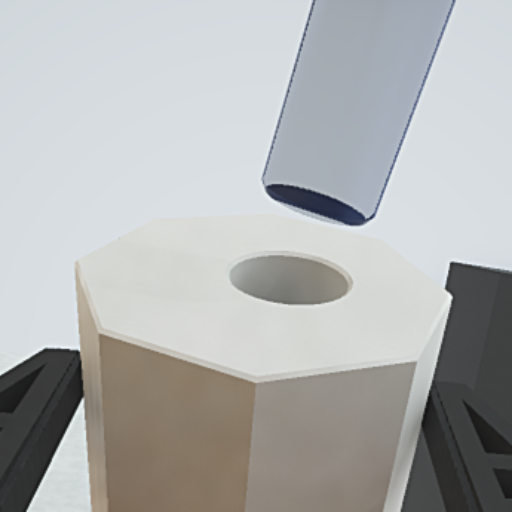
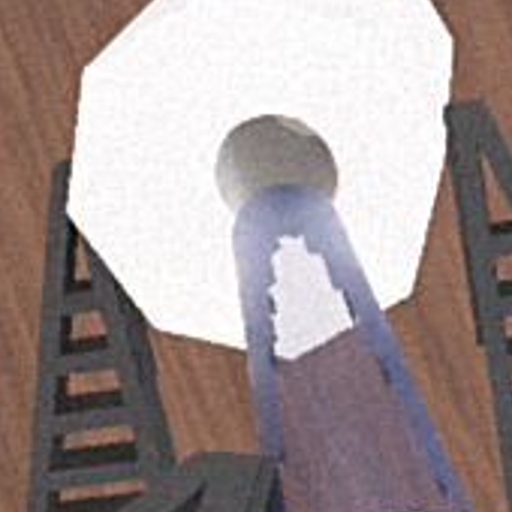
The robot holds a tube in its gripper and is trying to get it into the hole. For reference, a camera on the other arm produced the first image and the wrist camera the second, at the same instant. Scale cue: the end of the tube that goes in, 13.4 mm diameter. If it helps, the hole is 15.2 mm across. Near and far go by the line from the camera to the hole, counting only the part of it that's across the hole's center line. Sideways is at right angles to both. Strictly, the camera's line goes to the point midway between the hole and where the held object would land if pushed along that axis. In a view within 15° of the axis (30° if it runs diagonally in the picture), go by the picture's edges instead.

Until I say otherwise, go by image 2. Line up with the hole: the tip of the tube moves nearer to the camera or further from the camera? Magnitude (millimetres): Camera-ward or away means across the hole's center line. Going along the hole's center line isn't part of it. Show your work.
Image 2: tip at (288, 238), hole at (275, 176)
Image 1: tip at (316, 204), hole at (289, 275)
Let g be the gap along the axis, d the offset away from image 2's camera, and s the offset to the right in image 2
s ≈ 4.0 mm
In image 2 it looks 6.0 mm out along the axis: 0.32 g + 0.95 d - 0.03 s = 6.0
In image 1 it looks 8.2 mm out along the axis: 0.91 g - 0.36 d - 0.2 s = 8.2
Solving: g = 11.0 mm, d = 2.7 mm
So: 2.7 mm nearer
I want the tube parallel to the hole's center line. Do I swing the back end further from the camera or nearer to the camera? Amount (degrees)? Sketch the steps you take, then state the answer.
Tip at (288, 238)
50 mm back along its center line: (329, 381)
If it were straight, that would be at (221, 433)
The difference has a component of 80.6 px nearer to the camera
At about 10.24 px/mm, that's 80.6 / 10.24 = 7.9 mm
Its back end leans asin(7.9 / 50) = 9° that way, so its tip points further from the camera
So: 9 degrees further
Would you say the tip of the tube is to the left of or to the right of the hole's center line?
right
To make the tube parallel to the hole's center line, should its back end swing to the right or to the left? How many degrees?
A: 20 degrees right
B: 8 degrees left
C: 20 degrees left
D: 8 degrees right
B
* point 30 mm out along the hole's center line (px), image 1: (317, 10)
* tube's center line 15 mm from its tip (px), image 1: (361, 66)
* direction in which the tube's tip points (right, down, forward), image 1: [-0.29, 0.84, 0.46]
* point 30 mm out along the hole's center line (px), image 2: (239, 263)
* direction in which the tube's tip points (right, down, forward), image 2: [-0.19, -0.40, 0.90]
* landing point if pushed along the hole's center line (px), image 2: (298, 208)
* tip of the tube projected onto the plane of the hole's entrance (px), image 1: (305, 292)
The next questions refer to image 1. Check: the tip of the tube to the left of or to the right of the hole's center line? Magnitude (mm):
2.2 mm right
